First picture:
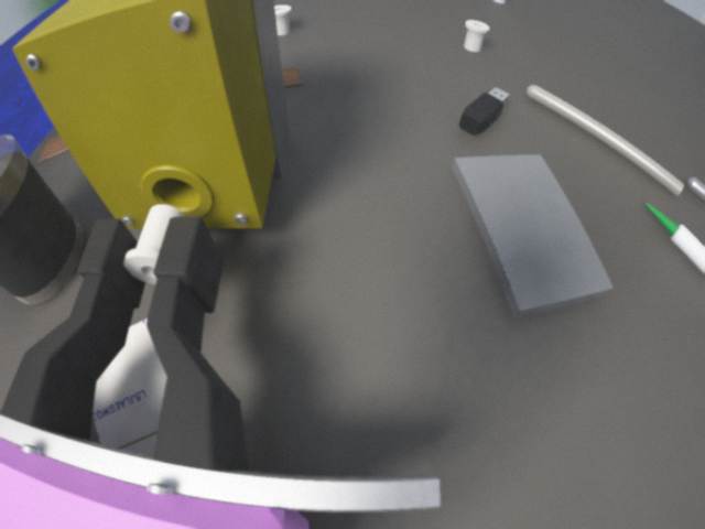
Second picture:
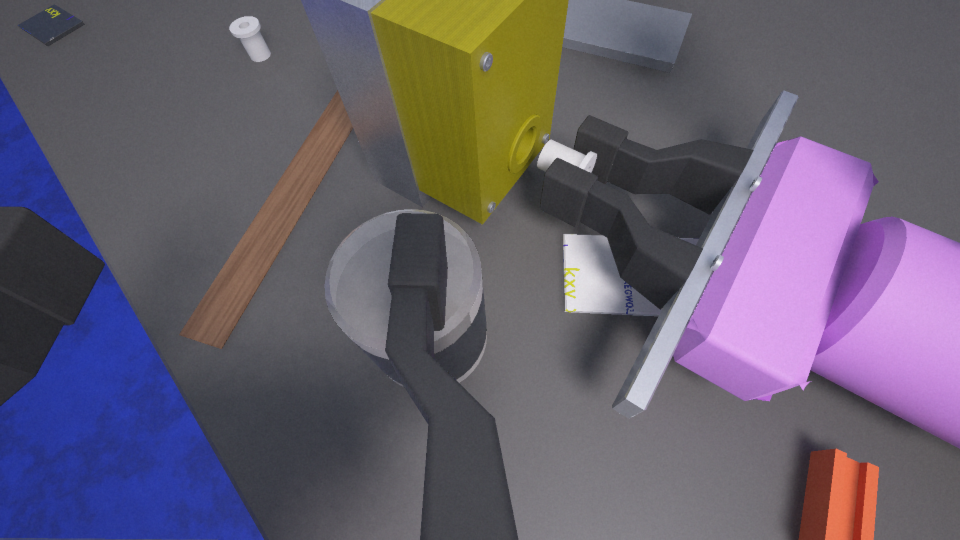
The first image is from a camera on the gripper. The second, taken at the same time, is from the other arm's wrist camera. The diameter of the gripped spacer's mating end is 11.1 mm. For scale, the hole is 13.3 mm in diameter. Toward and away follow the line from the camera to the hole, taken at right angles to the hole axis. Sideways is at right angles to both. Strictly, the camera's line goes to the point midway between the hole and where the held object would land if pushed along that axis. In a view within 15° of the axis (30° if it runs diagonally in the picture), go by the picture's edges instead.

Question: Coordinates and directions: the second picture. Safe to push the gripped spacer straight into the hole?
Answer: Yes. It's lined up and straight, so guide it straight in.
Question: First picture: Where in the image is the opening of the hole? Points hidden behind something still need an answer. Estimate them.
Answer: [176, 195]
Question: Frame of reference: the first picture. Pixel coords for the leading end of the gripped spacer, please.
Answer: [168, 217]
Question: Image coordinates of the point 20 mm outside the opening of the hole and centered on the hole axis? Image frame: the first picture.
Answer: [156, 254]
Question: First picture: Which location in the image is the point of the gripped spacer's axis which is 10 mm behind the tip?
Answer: [158, 248]
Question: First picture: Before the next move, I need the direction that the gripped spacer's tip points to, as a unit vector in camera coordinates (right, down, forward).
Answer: [0.01, -0.86, 0.51]
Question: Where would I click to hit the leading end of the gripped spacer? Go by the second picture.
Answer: [545, 154]
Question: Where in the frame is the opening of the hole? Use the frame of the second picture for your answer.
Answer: [526, 145]
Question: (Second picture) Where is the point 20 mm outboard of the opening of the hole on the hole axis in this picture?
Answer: [573, 167]
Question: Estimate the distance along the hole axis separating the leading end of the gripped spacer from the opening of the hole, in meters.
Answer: 0.008
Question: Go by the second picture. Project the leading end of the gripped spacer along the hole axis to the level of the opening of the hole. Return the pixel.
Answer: [526, 145]
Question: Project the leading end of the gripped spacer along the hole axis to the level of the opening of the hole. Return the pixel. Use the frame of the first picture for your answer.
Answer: [176, 195]
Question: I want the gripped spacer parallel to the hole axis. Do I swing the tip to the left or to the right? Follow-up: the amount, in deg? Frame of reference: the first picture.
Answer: 0 degrees
